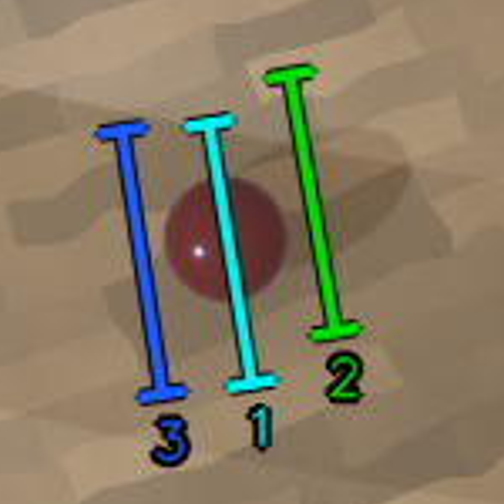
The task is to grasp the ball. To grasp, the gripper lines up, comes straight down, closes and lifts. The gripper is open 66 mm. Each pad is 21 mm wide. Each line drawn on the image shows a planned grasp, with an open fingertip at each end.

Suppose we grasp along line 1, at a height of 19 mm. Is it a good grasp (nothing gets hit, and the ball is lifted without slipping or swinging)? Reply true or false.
true
